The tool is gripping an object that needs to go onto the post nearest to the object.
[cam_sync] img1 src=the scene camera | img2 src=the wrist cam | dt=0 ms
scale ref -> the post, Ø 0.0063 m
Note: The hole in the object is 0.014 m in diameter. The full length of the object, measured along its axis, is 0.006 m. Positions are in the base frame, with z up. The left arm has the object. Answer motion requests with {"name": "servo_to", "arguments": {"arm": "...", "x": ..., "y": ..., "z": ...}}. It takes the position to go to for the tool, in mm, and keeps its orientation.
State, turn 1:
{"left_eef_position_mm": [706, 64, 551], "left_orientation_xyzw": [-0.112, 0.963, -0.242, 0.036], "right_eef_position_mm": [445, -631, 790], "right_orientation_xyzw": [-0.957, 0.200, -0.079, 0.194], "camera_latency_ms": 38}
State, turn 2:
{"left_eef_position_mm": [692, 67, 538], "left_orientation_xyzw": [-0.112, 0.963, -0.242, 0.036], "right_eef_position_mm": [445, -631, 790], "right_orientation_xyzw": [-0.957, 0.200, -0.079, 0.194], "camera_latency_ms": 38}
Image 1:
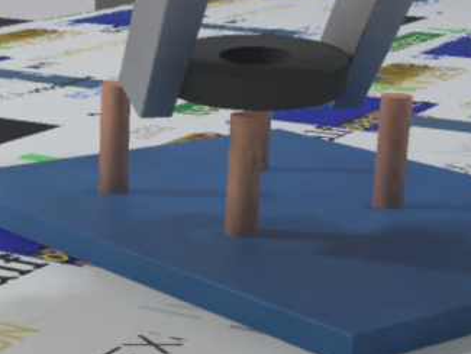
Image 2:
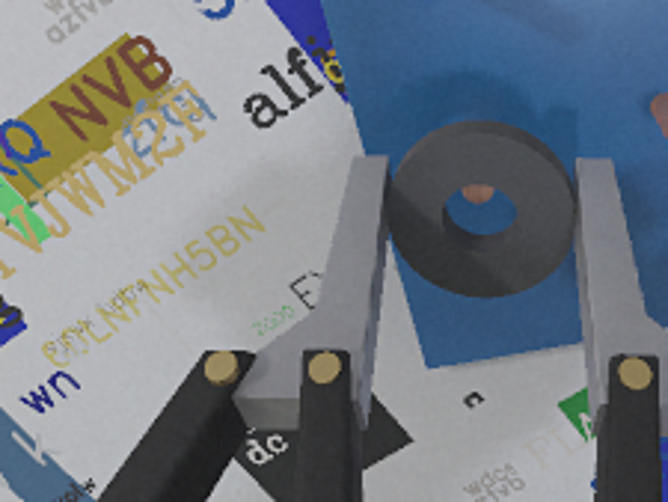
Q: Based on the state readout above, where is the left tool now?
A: [692, 67, 538]
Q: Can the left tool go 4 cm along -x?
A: {"name": "servo_to", "arguments": {"arm": "left", "x": 652, "y": 67, "z": 538}}
